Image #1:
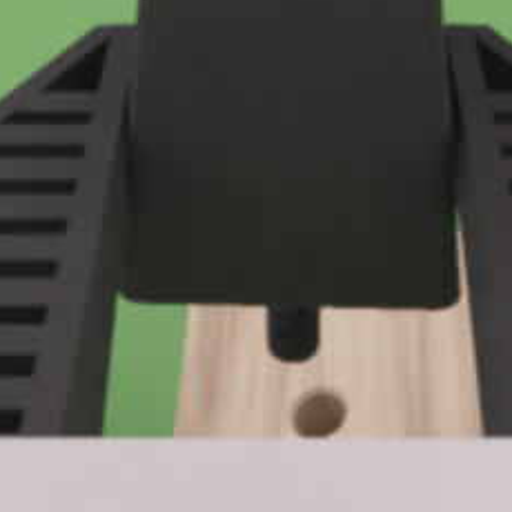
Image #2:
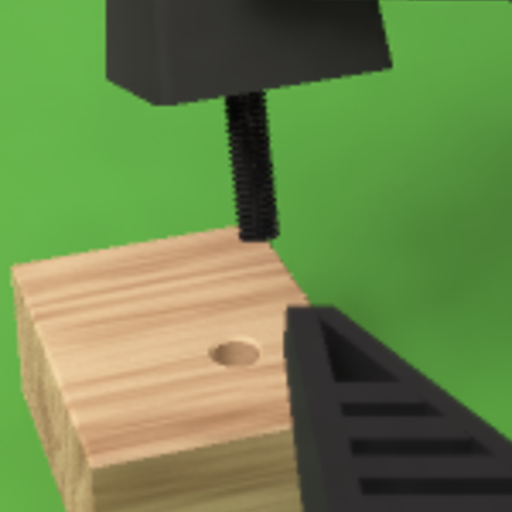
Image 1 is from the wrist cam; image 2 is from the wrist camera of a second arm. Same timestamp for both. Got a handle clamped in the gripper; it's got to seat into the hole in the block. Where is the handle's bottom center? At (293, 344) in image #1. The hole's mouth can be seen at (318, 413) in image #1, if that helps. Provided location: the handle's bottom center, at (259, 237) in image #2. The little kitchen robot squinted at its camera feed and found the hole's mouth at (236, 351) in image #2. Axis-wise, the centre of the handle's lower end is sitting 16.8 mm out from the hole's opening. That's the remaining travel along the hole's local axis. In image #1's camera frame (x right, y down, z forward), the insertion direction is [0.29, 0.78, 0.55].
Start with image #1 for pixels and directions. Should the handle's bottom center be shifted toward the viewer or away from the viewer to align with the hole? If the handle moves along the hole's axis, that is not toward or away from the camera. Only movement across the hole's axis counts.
Away

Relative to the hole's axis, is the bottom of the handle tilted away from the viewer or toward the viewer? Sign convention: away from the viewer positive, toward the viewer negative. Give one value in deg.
+6
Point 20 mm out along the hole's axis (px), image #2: (235, 229)
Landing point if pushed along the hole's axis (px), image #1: (336, 439)
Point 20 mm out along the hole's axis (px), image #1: (266, 299)

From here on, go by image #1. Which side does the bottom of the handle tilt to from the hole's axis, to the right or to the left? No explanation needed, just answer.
Left

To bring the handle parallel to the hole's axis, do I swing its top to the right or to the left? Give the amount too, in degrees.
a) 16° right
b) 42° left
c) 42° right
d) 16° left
d
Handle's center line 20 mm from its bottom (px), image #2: (244, 94)
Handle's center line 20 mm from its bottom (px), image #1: (293, 209)
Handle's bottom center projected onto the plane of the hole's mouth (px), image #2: (259, 337)

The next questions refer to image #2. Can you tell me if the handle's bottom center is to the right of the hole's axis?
Yes
